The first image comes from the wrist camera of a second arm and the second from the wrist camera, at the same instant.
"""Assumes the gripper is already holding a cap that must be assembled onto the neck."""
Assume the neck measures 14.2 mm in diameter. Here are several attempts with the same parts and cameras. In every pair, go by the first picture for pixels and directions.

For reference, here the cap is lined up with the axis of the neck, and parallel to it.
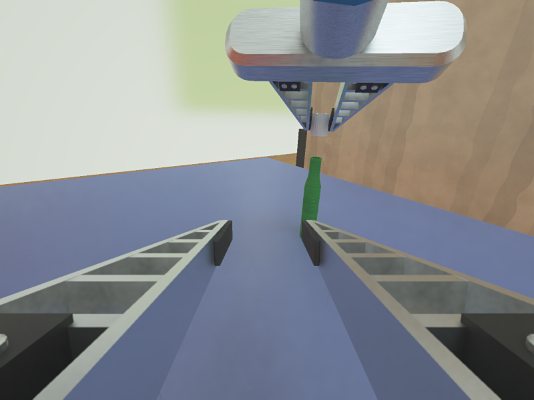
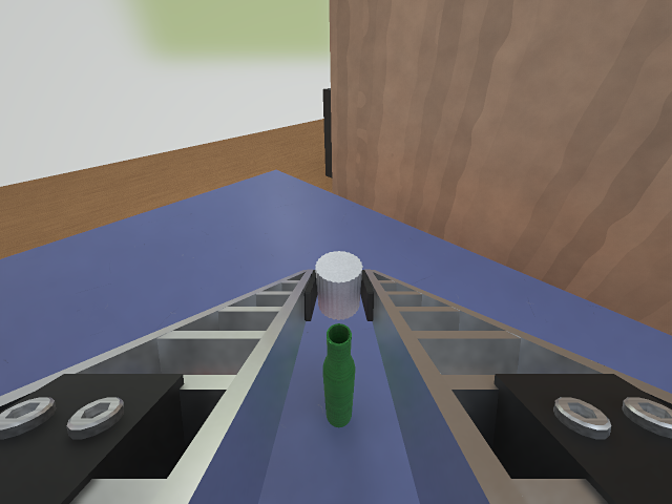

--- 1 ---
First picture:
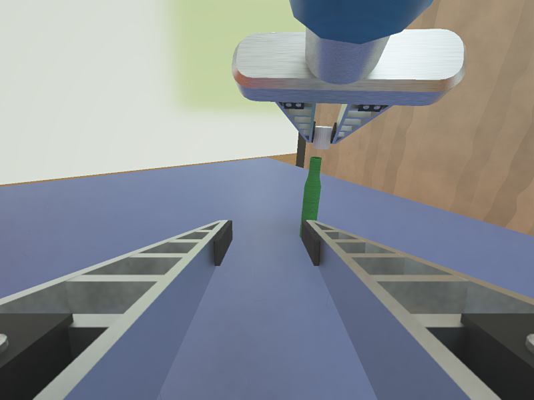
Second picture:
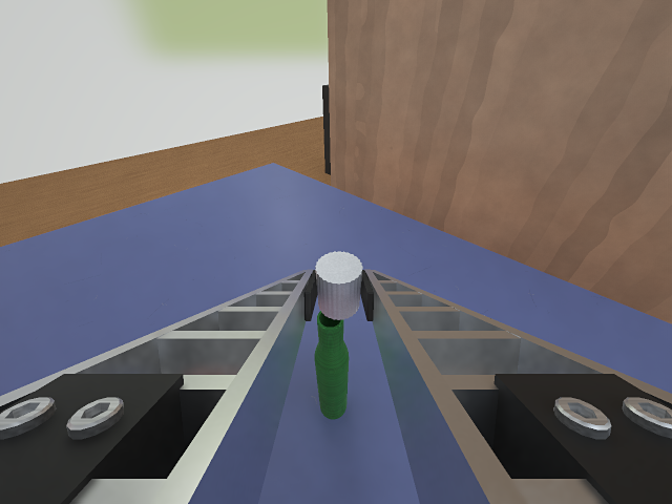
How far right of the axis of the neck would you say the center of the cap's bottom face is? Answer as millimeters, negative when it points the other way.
4.5

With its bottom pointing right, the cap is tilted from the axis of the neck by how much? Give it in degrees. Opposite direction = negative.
0

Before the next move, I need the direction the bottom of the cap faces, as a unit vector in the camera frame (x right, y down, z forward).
[-0.03, 0.92, 0.39]

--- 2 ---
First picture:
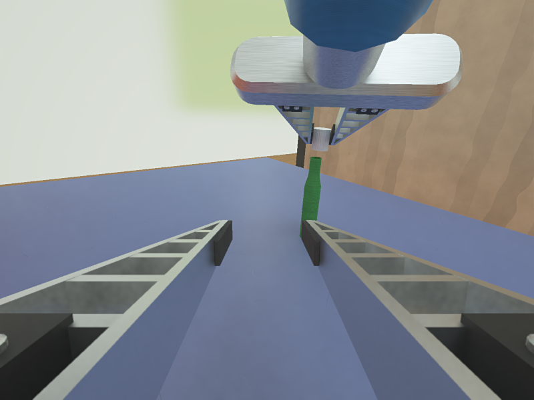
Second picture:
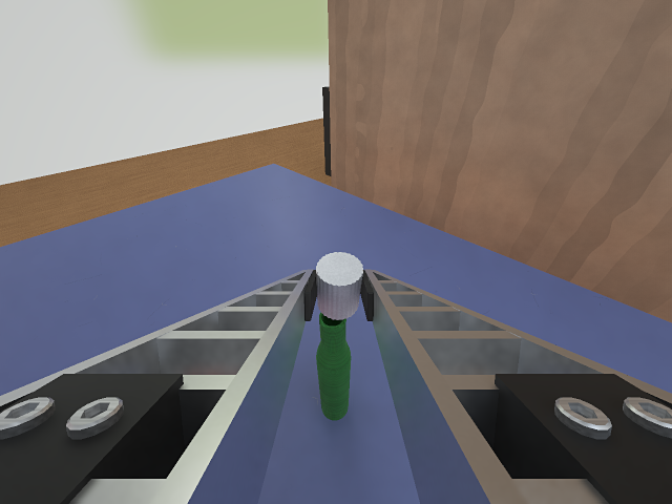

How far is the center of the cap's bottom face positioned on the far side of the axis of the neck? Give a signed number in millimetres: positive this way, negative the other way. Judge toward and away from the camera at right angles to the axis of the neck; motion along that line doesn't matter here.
1.0

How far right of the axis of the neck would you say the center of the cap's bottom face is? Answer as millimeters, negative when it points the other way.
2.8

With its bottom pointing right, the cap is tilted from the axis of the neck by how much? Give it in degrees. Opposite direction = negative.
-2

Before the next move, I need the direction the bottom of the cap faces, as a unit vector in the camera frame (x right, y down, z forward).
[-0.05, 0.90, 0.43]
